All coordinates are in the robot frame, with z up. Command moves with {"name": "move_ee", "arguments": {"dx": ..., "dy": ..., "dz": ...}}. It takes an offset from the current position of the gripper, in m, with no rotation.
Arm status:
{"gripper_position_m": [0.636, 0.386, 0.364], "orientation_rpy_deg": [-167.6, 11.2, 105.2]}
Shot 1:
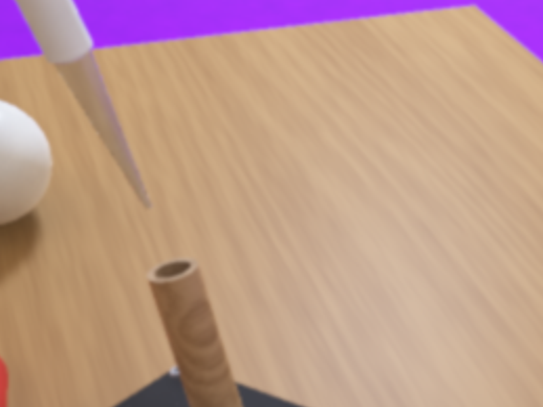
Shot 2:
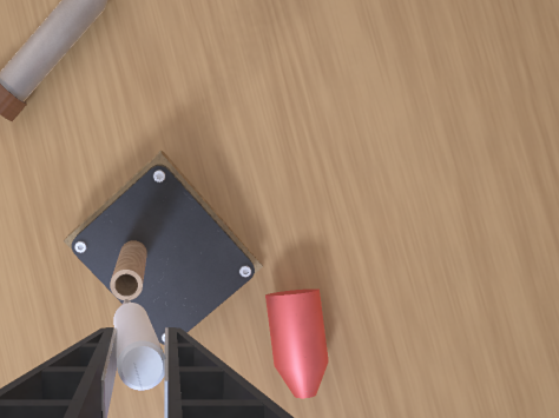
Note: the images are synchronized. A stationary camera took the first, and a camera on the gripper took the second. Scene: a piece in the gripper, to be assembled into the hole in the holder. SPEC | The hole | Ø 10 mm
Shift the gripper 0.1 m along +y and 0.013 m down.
{"name": "move_ee", "arguments": {"dx": 0.000, "dy": 0.100, "dz": -0.013}}

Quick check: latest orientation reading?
[-167.6, 11.2, 105.2]
